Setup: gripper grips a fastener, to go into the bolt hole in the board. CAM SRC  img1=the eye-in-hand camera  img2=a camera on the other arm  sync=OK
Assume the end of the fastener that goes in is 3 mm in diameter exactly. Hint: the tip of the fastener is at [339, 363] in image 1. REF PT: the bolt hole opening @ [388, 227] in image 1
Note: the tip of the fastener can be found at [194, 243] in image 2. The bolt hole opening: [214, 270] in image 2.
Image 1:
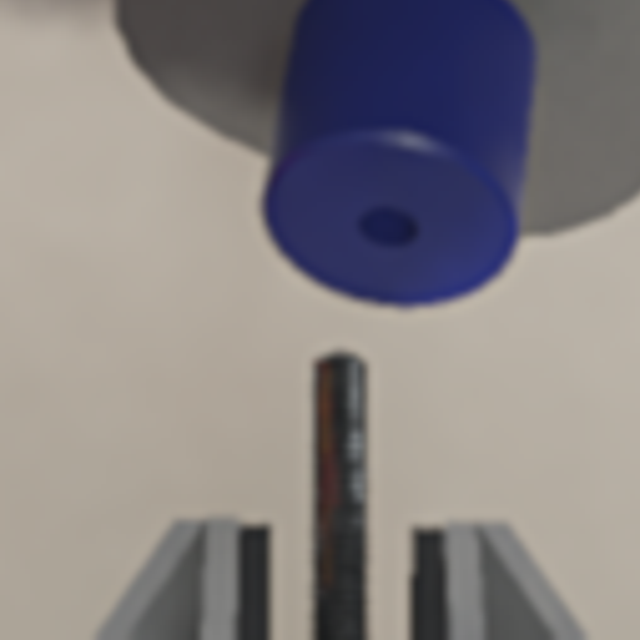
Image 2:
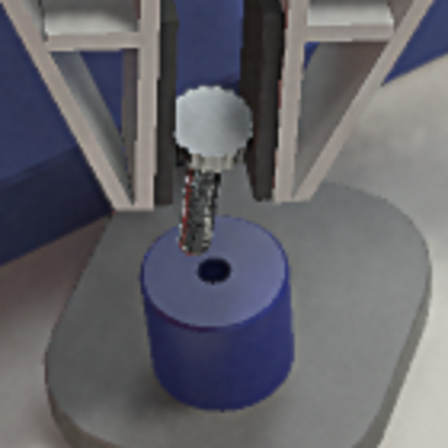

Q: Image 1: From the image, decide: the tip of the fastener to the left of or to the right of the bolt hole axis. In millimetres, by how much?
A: 1 mm left
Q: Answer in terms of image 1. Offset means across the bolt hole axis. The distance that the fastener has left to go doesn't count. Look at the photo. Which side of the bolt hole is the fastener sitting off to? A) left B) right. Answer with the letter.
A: A
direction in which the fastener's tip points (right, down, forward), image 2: [-0.16, 0.52, 0.84]
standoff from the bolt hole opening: 7 mm
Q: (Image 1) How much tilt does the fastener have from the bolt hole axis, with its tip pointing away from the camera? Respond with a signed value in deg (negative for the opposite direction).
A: -8.6
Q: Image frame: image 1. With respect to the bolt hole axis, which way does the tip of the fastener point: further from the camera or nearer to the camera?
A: nearer
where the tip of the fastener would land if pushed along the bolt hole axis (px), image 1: [357, 254]
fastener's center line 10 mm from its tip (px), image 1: [340, 546]
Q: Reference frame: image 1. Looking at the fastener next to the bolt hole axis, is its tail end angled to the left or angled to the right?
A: right
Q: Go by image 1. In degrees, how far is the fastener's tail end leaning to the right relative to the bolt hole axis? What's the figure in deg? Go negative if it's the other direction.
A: 8.1
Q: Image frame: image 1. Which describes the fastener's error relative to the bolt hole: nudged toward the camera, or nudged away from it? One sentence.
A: It's nudged away from the camera.
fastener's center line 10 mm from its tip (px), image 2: [202, 183]
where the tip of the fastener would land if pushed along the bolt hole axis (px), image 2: [200, 293]
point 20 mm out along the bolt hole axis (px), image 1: [340, 548]
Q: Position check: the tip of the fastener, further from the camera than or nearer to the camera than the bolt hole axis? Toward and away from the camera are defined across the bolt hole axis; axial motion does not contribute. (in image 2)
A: nearer
